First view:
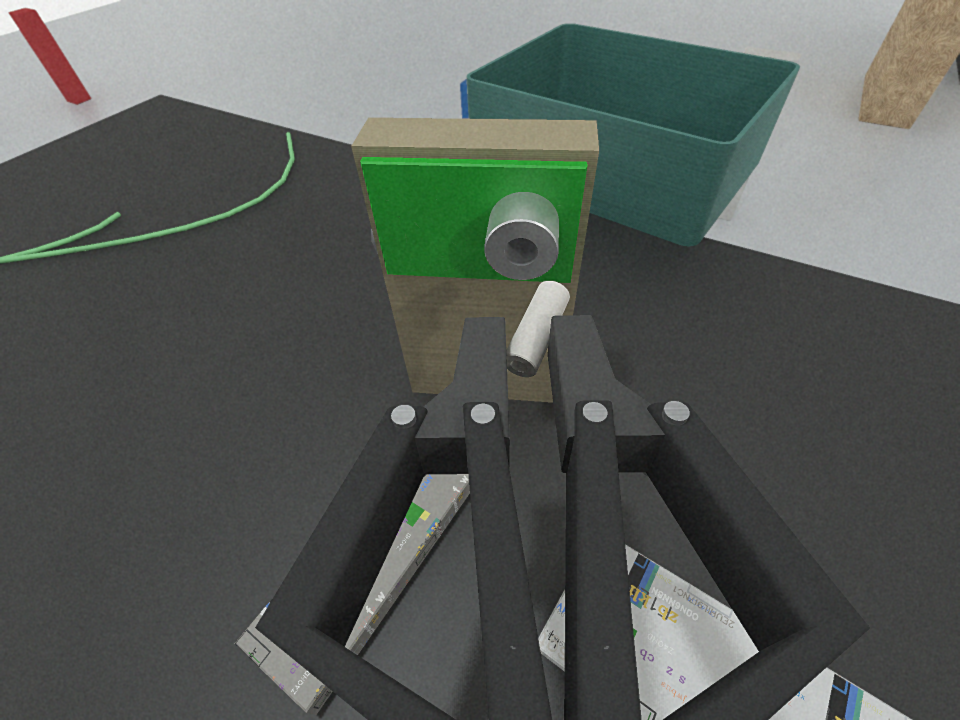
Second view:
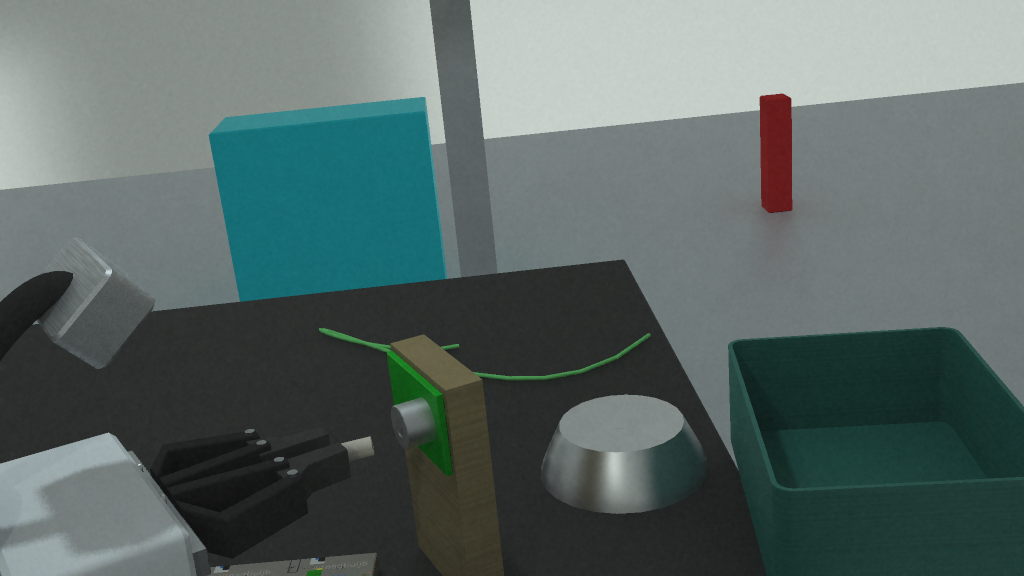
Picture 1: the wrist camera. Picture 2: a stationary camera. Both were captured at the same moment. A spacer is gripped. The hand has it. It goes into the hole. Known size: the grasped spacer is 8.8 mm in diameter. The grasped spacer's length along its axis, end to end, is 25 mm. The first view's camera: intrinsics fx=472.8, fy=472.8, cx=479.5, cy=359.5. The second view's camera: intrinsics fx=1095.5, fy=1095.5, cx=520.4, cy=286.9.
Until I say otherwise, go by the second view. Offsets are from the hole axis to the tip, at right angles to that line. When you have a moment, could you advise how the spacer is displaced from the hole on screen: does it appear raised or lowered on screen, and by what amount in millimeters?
Lowered, 4.4 mm
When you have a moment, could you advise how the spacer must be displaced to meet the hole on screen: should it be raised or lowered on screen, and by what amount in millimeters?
Raised, 4.4 mm
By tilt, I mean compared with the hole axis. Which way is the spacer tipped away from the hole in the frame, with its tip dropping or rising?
dropping
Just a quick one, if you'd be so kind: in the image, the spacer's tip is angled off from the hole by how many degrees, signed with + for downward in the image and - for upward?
+3.3°
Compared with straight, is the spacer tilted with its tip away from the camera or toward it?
It's tilted with its tip toward the camera.
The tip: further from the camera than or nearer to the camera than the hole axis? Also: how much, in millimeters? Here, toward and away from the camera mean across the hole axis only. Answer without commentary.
Nearer, 8.6 mm
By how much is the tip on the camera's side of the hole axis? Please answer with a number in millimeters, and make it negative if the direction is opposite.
8.6
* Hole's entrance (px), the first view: (520, 252)
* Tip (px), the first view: (553, 293)
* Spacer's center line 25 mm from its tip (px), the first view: (519, 366)
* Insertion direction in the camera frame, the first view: [0.12, -0.76, 0.63]
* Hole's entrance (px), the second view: (399, 427)
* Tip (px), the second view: (372, 445)
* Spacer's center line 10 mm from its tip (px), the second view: (351, 450)
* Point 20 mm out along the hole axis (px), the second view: (359, 439)
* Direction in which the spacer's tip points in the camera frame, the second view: [0.97, -0.23, 0.10]
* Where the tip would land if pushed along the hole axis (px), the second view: (406, 435)
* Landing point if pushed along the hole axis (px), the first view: (554, 253)
